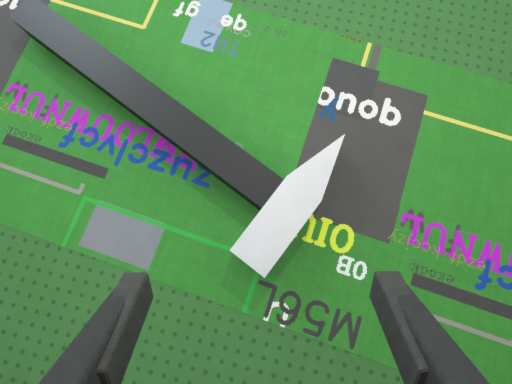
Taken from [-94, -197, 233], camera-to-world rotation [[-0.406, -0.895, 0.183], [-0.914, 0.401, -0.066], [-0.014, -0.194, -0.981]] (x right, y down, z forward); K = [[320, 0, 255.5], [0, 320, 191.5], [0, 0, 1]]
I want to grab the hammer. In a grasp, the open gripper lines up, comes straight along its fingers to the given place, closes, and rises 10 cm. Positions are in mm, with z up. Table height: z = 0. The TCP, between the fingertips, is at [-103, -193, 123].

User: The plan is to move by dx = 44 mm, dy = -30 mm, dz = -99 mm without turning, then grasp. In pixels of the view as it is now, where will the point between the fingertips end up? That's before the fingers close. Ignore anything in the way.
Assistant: [275, 189]

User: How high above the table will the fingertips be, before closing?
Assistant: 24 mm

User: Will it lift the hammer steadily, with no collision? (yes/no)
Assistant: no

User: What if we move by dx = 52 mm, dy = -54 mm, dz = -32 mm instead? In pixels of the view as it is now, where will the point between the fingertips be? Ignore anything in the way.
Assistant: [319, 126]

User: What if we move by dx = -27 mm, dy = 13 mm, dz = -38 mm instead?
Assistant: [258, 350]

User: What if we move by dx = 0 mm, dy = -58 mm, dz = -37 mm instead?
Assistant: [376, 223]

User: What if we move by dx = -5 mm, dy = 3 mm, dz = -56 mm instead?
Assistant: [259, 285]

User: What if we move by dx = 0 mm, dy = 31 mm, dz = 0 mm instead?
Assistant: [175, 323]

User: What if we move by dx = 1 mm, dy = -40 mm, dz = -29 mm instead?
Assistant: [344, 236]

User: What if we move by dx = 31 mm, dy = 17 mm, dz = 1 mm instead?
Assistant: [177, 218]
